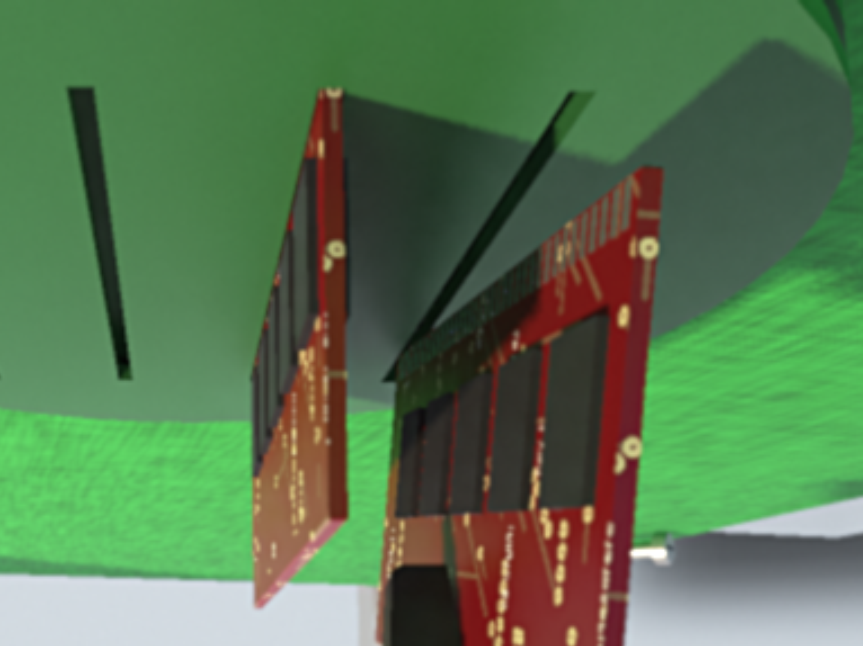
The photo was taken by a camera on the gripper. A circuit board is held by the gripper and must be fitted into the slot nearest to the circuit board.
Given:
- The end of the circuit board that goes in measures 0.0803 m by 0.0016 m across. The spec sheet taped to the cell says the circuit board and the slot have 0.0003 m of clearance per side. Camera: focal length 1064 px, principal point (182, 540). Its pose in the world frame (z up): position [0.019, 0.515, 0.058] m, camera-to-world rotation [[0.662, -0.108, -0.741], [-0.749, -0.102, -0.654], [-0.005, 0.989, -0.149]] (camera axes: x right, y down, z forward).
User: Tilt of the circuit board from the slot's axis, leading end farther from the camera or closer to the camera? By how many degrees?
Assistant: 7° closer
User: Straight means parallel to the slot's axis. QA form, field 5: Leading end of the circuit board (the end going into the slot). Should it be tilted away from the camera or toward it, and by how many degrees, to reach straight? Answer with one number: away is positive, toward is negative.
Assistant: 7°
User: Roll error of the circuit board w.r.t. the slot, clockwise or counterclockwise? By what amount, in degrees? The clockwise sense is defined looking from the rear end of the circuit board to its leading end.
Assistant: 0°
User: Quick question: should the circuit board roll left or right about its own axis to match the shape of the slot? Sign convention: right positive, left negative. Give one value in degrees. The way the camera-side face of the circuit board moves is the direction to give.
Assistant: 0
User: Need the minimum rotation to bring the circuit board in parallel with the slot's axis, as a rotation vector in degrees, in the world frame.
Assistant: [-3, 10, 0]
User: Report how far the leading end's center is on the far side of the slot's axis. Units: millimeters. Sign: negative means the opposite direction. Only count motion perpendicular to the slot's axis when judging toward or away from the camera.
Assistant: -12.2
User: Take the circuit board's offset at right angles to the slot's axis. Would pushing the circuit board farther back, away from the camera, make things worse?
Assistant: No
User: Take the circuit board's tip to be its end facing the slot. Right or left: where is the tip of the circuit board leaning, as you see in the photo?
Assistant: right
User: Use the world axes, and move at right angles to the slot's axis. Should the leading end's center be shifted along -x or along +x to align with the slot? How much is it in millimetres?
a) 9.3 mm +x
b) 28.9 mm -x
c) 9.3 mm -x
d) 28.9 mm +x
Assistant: c
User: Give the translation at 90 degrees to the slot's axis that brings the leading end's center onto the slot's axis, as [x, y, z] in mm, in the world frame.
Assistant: [-9.3, -8.5, 0.0]
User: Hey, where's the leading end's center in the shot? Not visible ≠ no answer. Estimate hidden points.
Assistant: (484, 294)
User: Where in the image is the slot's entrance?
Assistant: (455, 282)
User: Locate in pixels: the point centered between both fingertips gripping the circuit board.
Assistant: (453, 571)
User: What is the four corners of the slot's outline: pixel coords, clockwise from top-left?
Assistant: (564, 99), (591, 99), (396, 380), (382, 380)
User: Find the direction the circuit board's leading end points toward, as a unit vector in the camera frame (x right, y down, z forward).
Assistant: [0.08, -1.00, -0.01]
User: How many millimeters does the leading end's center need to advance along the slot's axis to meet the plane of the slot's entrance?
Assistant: 6.4 mm
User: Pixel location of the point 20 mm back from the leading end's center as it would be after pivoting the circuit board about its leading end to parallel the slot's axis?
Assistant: (491, 476)
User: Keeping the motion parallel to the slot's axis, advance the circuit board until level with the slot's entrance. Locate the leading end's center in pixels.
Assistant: (481, 237)
